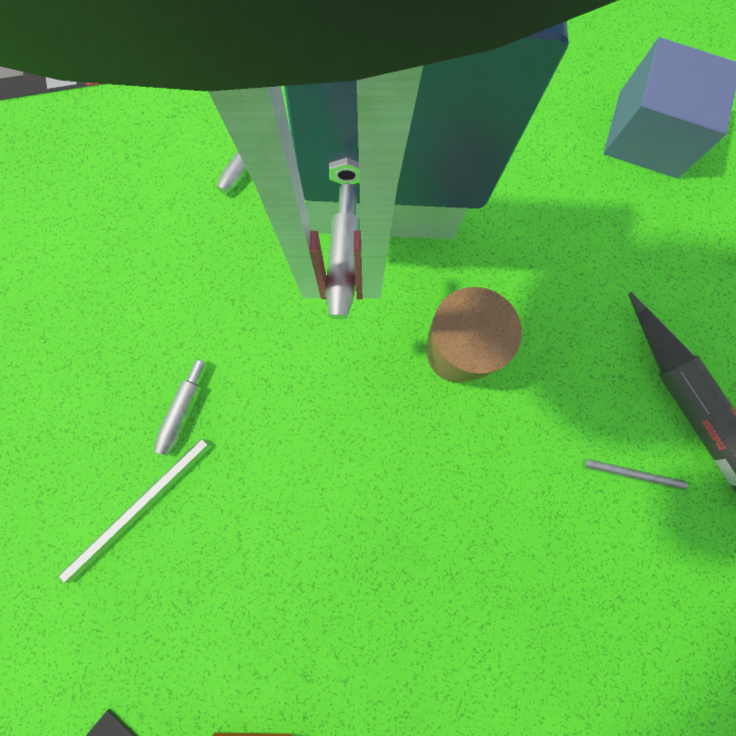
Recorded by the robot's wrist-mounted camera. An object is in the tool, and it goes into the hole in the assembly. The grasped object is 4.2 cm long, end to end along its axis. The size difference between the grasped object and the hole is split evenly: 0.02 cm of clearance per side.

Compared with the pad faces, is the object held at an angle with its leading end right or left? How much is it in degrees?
4° right

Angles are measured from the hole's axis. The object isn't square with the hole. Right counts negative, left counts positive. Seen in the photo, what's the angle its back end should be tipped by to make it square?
-3°

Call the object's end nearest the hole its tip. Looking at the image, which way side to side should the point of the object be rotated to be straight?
Left

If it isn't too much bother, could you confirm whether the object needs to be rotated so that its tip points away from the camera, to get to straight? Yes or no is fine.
Yes

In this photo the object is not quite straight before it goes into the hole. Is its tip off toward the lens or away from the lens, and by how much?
Toward the lens, 3°

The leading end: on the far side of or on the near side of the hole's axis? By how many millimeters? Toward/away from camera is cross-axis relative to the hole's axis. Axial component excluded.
2.3 mm to the near side
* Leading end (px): (348, 186)
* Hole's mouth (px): (346, 175)
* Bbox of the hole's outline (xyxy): [337, 169, 355, 180]
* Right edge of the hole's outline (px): (355, 175)
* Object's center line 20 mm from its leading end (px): (343, 247)
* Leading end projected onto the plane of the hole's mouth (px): (349, 171)
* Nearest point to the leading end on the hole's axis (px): (346, 190)
